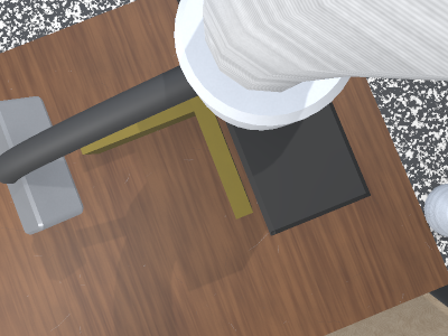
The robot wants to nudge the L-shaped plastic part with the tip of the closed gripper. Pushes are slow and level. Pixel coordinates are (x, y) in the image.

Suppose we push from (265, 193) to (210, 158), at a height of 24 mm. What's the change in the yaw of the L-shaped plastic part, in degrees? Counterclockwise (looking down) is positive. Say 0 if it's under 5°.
-11
